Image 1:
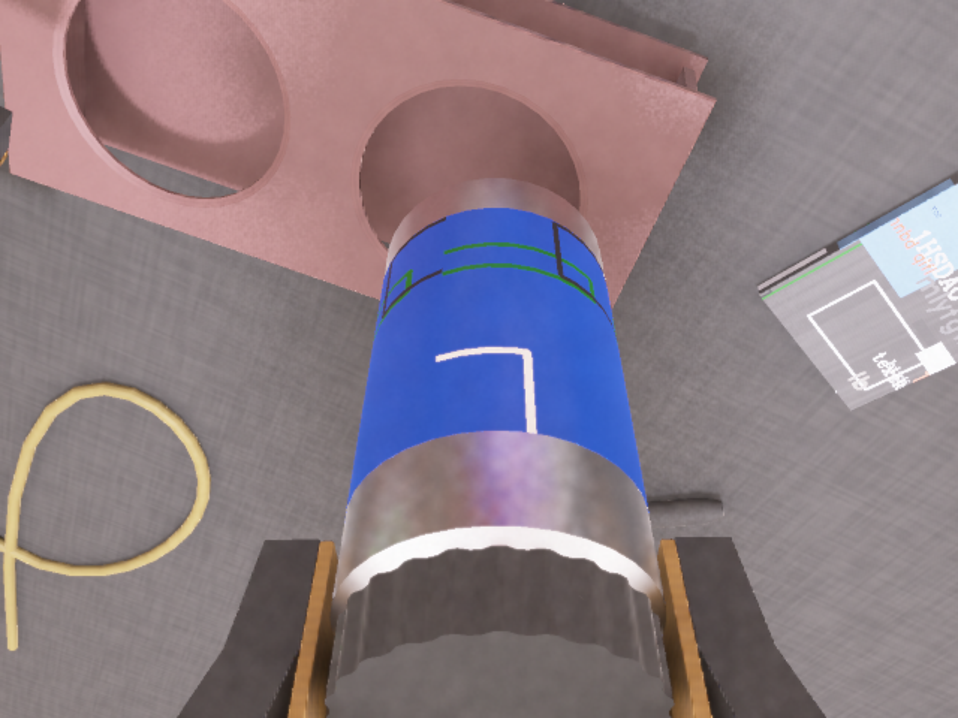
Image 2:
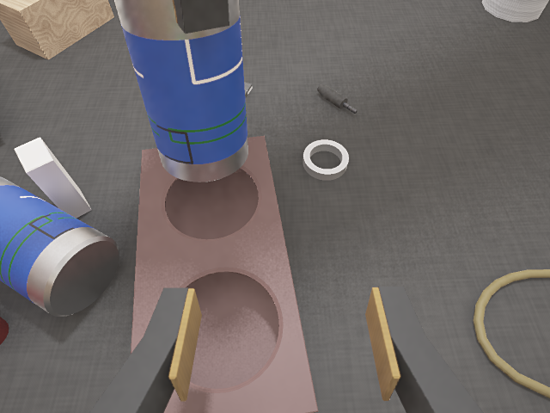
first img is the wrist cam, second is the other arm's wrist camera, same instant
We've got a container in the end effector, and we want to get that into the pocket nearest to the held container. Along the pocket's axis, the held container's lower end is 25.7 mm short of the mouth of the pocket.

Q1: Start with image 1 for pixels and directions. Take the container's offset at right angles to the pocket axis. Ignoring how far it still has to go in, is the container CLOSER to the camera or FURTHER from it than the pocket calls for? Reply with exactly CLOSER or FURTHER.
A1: FURTHER

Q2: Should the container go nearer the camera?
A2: Yes

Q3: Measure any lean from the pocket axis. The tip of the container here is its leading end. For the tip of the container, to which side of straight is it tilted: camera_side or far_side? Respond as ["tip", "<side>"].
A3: ["tip", "camera_side"]

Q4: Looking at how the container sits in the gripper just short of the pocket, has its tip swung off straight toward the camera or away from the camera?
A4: Its tip has swung 2° toward the camera.

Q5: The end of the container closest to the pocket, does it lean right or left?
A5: It leans left.

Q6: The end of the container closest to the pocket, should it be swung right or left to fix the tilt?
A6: It should be swung right.

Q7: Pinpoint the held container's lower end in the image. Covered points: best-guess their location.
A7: [493, 268]

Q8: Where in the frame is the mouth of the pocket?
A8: [467, 199]

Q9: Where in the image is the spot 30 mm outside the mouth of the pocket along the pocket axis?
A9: [444, 258]

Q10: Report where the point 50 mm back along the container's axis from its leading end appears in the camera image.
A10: [495, 424]

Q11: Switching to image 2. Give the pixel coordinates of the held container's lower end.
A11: [205, 155]

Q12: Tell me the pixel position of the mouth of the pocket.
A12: [211, 197]

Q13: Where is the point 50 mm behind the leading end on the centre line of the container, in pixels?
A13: [191, 72]

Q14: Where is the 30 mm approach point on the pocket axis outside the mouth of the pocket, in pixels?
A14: [203, 165]

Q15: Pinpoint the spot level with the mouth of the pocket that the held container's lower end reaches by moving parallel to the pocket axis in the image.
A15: [212, 182]

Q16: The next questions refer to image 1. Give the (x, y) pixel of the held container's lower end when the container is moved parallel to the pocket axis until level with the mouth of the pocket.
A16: [508, 217]
